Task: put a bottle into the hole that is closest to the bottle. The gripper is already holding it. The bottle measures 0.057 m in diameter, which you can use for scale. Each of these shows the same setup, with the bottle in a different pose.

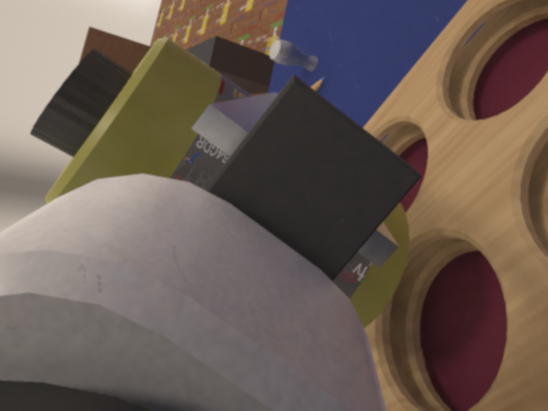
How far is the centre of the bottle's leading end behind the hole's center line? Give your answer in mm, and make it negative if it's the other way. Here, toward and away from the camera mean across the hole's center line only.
16

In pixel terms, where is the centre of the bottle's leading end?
(351, 259)

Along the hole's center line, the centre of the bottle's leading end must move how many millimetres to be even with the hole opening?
27 mm

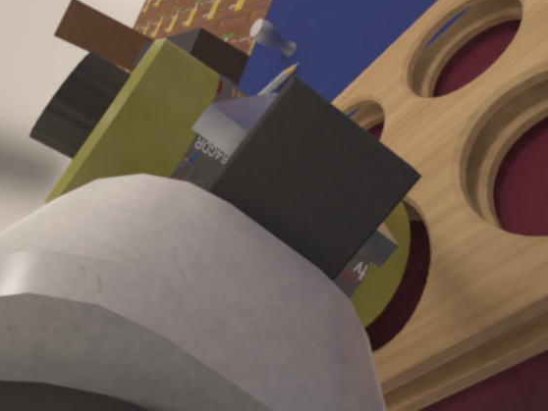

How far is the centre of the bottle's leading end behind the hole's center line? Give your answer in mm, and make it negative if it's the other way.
4

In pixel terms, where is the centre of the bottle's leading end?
(353, 257)

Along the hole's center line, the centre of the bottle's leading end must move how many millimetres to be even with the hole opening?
2 mm

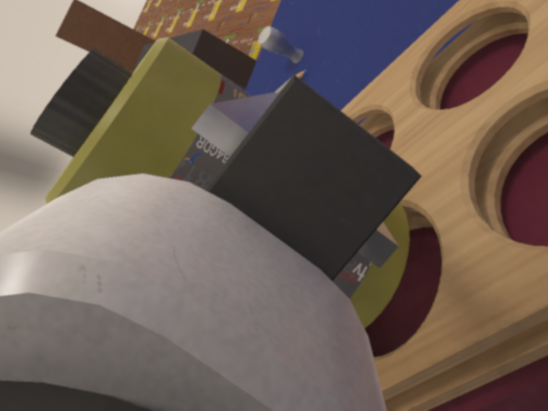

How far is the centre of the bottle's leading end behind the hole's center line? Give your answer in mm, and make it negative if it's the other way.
0

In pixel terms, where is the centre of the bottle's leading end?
(351, 259)

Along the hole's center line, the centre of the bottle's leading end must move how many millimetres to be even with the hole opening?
12 mm

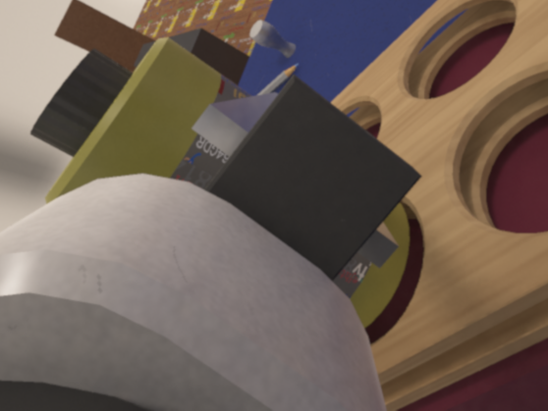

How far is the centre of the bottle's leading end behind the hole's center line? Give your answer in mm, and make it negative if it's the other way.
0

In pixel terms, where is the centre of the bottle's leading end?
(351, 259)

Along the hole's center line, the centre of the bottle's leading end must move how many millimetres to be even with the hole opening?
3 mm

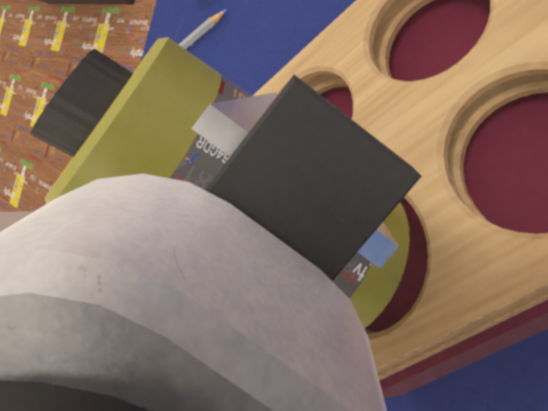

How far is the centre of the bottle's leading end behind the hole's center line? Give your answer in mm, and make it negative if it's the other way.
-5

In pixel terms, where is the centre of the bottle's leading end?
(351, 259)

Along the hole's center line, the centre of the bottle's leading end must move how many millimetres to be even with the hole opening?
10 mm

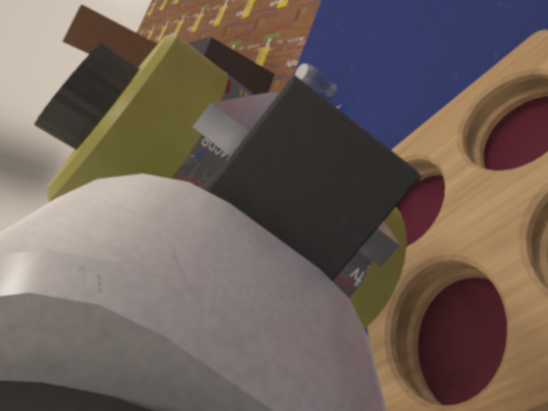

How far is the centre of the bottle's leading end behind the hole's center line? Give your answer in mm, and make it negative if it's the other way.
-2

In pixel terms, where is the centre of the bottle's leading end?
(347, 264)

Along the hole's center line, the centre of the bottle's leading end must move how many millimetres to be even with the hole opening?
59 mm

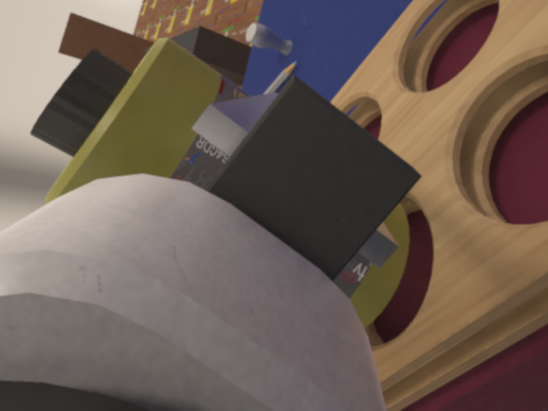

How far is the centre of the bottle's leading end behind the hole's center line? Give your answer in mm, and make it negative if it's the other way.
-4

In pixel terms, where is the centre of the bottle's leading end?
(351, 259)

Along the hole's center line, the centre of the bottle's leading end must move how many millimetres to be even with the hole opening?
12 mm

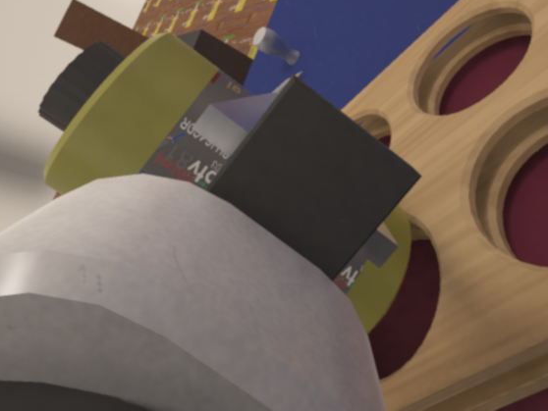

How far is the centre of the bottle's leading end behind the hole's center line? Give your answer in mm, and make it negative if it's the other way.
-1

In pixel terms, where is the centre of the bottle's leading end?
(354, 273)

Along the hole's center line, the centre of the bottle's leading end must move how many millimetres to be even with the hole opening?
9 mm
